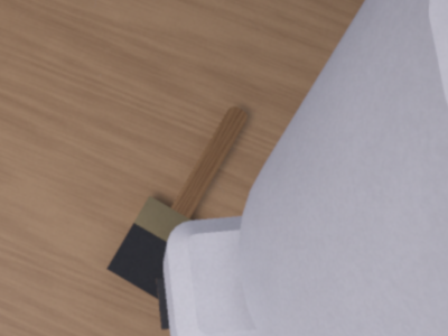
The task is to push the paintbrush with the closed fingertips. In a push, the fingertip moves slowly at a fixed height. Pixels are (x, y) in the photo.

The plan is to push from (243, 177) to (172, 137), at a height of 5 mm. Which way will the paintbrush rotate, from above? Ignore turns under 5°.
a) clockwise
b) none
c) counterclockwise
c
